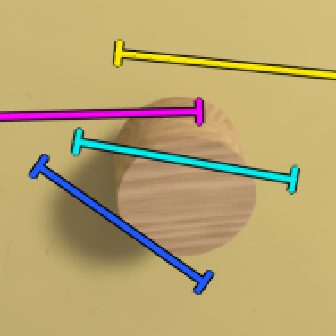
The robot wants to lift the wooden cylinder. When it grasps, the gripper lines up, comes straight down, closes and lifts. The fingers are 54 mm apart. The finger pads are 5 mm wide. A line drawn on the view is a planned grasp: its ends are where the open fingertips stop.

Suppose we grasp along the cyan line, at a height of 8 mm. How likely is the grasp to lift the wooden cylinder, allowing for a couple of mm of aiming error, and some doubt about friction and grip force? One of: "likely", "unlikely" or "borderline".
likely
